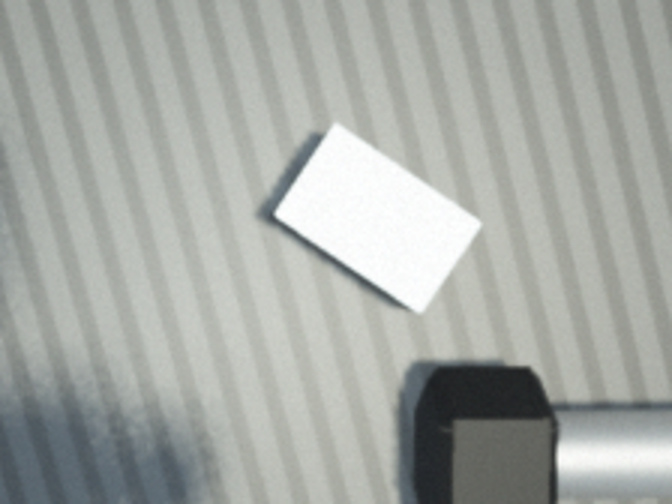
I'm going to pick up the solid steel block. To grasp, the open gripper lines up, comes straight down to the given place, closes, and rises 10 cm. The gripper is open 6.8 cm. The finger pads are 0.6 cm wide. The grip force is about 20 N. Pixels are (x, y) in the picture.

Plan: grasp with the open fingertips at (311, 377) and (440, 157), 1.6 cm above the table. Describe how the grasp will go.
It's held firmly, and lifts cleanly.
